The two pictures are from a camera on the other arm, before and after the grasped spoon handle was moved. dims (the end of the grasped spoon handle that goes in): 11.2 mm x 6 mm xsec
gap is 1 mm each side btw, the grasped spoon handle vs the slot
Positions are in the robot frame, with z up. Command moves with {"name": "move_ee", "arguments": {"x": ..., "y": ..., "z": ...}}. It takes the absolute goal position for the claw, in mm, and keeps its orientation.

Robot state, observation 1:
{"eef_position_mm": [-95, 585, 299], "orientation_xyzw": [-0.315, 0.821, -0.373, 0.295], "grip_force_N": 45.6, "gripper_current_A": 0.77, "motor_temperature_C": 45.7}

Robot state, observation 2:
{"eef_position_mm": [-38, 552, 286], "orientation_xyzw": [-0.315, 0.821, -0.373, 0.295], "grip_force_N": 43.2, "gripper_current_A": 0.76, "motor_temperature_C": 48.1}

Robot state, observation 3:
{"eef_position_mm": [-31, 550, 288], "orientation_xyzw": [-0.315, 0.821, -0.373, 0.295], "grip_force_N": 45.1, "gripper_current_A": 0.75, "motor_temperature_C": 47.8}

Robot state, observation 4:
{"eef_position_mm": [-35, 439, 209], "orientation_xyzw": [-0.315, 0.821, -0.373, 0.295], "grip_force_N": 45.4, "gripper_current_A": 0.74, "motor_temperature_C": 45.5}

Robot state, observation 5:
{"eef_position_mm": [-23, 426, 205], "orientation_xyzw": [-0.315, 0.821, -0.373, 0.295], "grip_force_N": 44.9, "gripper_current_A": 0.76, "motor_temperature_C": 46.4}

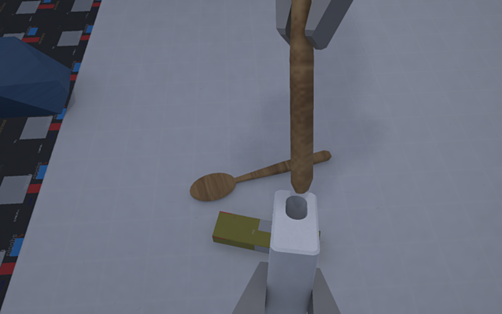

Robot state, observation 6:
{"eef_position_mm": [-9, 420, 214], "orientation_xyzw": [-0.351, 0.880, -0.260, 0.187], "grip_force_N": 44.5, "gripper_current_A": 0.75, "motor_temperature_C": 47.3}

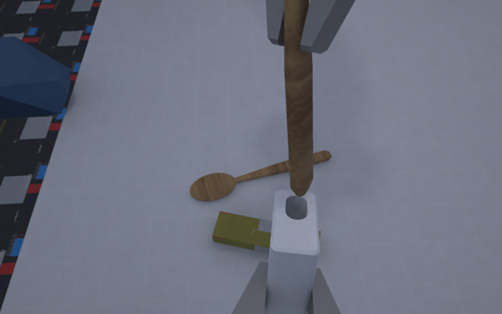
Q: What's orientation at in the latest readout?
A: [-0.351, 0.880, -0.260, 0.187]

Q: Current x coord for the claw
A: -9
